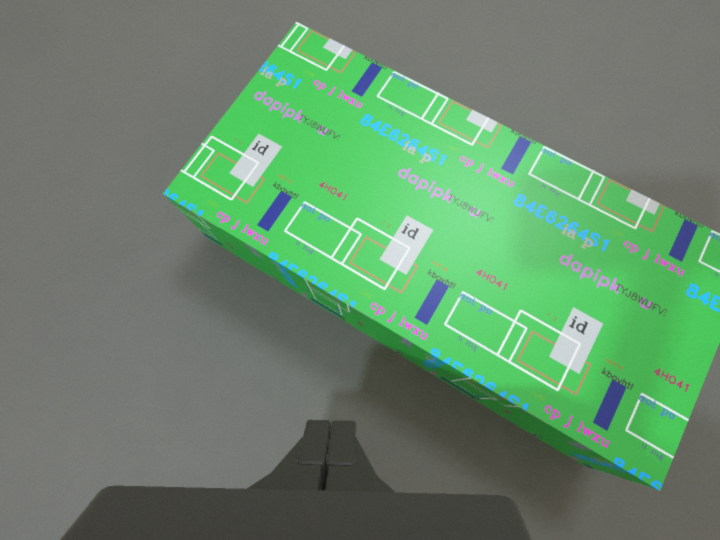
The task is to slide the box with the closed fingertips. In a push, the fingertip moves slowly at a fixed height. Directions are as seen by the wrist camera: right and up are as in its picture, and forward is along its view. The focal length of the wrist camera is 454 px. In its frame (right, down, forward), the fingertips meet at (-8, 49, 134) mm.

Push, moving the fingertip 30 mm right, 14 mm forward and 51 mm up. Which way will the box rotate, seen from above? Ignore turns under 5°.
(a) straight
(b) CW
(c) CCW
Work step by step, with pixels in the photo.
The push goes from (331, 436) to (426, 264).
In the photo, it goes mostly up.
The center of mass is at (440, 244). Projected to the push's height, it's at (447, 229).
The push's line passes through the center of mass.
Pushing up, through the center of mass, slides it with almost no turn.
Answer: a

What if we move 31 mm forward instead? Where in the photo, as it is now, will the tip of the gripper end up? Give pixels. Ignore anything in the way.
(336, 405)

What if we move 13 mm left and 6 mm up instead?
(286, 415)

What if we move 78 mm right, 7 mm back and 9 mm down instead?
(608, 476)

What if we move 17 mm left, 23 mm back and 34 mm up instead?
(256, 330)
